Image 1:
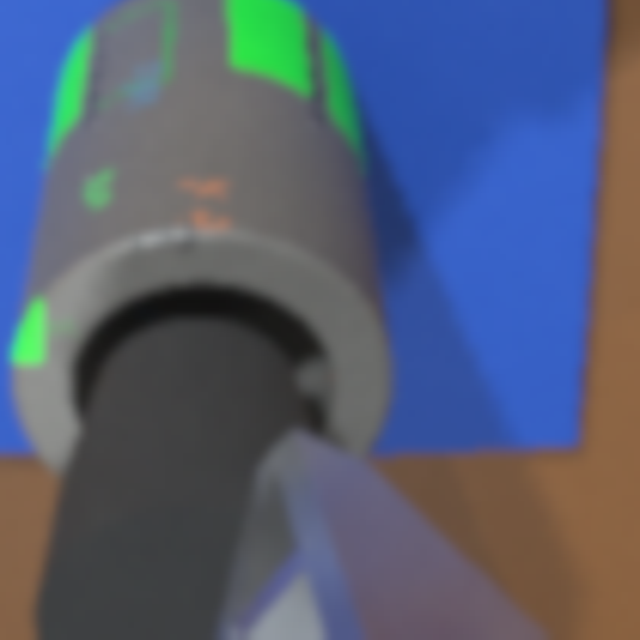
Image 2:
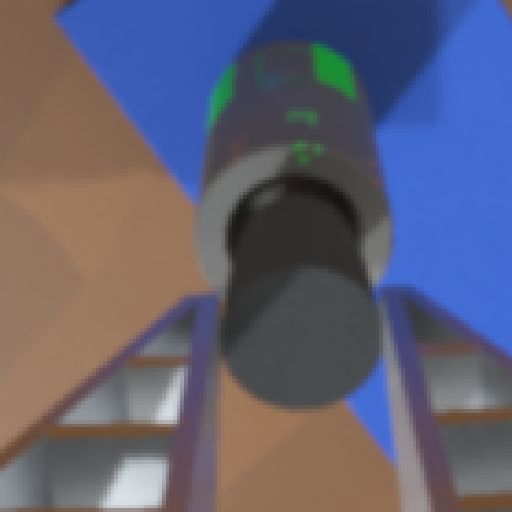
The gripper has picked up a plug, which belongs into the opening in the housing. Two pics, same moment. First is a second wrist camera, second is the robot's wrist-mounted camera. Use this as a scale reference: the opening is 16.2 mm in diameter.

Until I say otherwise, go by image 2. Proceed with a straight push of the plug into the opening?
Yes. It's lined up and straight, so push it straight in.
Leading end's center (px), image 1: (199, 401)
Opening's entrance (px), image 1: (202, 390)
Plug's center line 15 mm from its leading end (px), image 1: (195, 542)
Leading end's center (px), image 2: (296, 243)
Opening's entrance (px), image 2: (294, 238)
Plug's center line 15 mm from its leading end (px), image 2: (299, 305)
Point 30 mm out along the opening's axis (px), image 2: (299, 372)
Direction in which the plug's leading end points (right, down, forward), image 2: [-0.03, -0.41, 0.91]
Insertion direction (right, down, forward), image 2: [-0.02, -0.40, 0.91]
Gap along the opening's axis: 1.1 mm
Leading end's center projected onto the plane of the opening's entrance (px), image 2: (296, 239)
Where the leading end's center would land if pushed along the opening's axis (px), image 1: (199, 391)
